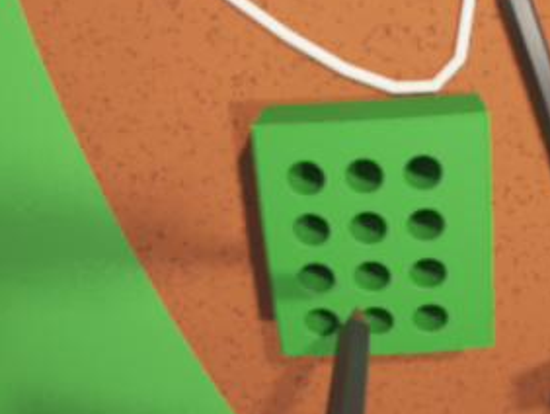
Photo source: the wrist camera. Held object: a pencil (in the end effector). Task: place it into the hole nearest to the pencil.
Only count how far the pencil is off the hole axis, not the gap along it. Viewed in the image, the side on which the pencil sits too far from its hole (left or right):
Left
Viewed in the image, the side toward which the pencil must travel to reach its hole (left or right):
Right
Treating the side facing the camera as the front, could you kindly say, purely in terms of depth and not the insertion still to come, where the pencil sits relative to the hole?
Behind it
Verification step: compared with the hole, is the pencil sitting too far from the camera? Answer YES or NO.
YES
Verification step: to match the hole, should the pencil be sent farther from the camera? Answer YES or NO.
NO
